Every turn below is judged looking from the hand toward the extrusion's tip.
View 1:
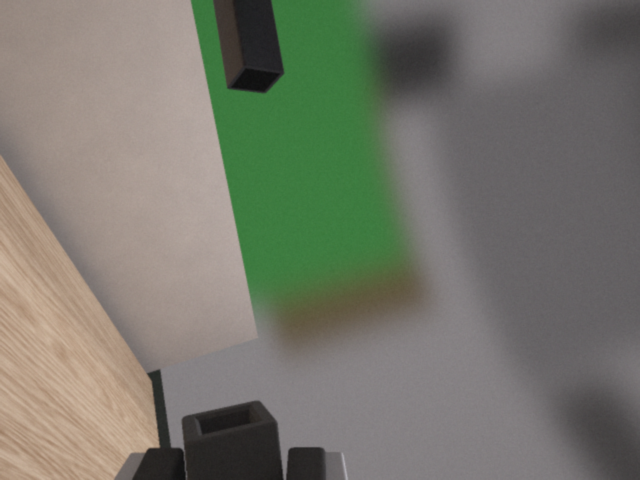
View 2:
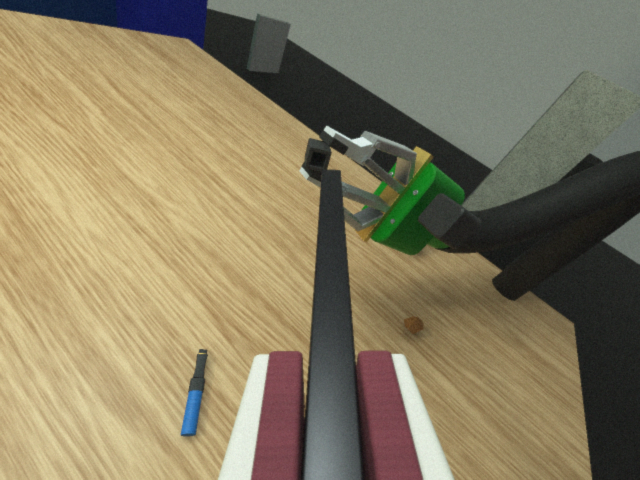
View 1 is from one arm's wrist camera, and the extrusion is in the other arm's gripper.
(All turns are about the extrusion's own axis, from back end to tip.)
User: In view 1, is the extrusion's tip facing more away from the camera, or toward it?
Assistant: toward
